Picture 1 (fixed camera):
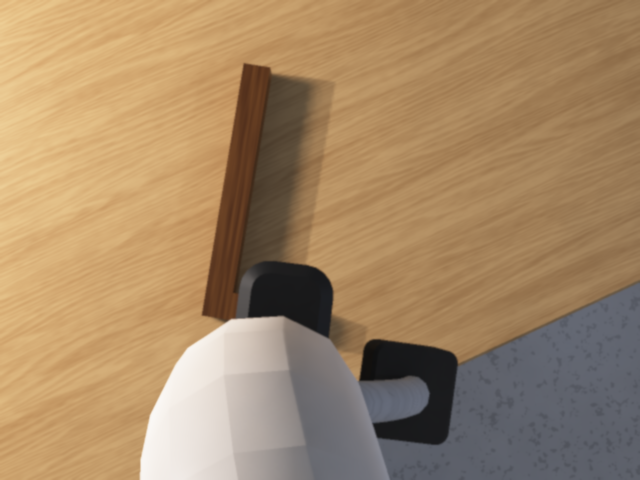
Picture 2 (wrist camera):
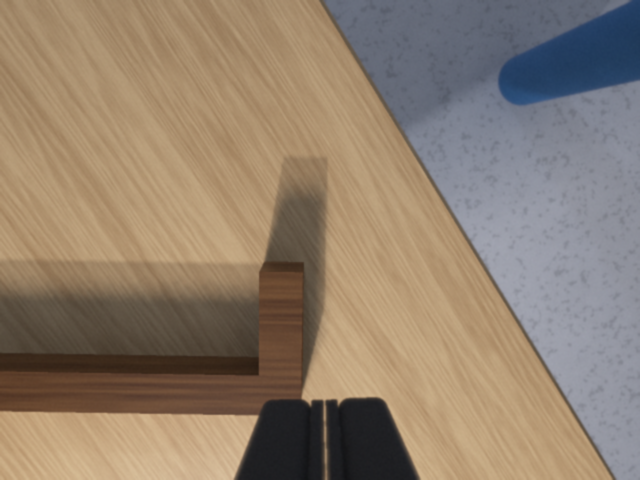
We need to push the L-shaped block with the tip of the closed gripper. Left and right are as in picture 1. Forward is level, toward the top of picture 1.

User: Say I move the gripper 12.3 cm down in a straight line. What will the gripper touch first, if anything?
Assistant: Nothing
